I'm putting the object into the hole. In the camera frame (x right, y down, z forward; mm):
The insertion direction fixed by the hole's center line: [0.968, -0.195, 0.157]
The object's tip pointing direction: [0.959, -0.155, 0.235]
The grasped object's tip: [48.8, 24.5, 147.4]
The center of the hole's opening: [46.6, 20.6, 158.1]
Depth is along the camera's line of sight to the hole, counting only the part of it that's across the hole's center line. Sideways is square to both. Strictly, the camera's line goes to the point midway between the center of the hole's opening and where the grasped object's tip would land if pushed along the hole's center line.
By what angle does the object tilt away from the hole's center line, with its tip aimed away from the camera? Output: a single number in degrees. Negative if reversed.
4.9
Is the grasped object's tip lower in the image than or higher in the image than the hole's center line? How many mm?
6 mm lower
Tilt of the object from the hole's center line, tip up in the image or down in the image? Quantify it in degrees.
1.1° down
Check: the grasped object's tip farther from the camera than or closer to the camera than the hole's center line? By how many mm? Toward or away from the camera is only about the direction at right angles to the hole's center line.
10 mm closer
